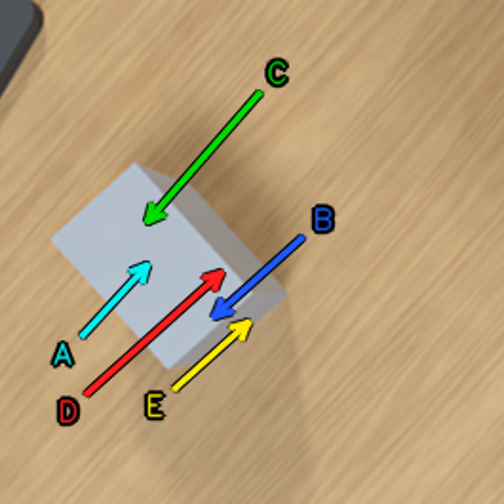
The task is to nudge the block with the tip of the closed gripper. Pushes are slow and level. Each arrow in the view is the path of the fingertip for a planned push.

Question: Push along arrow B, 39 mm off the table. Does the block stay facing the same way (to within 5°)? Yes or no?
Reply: No
